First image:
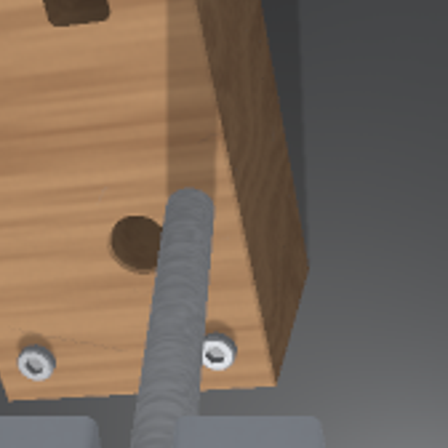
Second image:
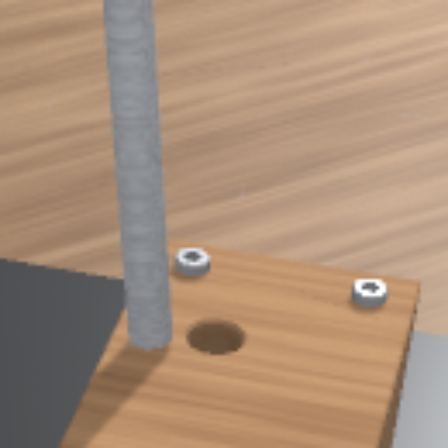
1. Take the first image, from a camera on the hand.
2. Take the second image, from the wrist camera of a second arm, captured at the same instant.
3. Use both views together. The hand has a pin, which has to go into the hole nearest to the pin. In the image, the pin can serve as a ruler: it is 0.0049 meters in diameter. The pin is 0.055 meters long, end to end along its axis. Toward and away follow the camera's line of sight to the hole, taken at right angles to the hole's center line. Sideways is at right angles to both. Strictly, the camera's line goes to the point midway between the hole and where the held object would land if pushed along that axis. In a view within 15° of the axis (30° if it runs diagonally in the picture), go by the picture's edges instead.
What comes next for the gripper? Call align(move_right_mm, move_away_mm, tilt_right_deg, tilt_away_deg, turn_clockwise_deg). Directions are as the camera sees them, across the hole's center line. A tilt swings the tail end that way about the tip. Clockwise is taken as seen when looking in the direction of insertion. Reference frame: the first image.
align(-2.8, 7.0, -11, -1, 0)
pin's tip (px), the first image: x=190, y=209
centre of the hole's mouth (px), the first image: x=139, y=244
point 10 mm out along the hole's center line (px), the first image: x=111, y=292
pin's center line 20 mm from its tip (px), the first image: x=176, y=332
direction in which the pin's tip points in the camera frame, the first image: [0.00, -0.61, 0.79]
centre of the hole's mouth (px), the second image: x=215, y=336
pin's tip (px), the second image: x=150, y=339
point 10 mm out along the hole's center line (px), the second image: x=221, y=254
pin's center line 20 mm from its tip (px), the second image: x=138, y=153
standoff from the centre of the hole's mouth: 0.6 mm
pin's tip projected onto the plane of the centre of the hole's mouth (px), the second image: x=150, y=344
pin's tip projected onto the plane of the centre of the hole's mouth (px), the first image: x=191, y=206
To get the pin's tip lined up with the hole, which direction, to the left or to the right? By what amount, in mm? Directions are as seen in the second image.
7.2 mm right
